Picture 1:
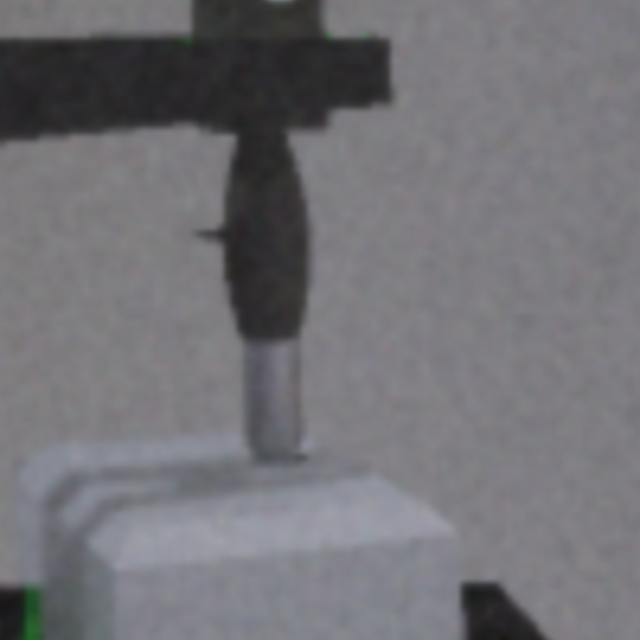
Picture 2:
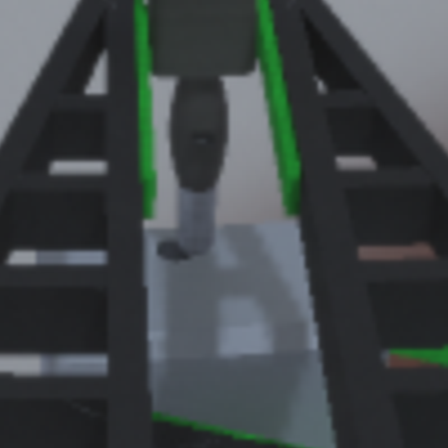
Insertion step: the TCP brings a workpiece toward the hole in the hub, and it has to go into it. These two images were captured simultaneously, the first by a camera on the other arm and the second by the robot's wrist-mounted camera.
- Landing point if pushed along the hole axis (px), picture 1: (274, 464)
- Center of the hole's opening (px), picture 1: (278, 459)
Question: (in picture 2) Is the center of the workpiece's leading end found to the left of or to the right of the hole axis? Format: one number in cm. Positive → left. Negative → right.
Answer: -0.20
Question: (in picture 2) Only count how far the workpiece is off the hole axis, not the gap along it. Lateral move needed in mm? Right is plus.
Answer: -2.0 mm
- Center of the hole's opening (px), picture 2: (176, 249)
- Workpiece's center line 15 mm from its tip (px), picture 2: (198, 125)
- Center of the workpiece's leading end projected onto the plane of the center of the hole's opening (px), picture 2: (195, 253)
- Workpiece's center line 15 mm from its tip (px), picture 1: (266, 240)
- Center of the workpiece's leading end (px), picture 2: (195, 247)
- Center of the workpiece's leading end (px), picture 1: (274, 454)
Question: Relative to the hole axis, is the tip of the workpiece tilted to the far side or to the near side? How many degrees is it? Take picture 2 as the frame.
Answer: 0 degrees
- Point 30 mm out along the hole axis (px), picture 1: (261, 30)
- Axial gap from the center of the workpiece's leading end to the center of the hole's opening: 0.07 cm
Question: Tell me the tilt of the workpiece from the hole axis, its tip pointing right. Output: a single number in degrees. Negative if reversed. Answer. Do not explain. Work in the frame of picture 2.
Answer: 0
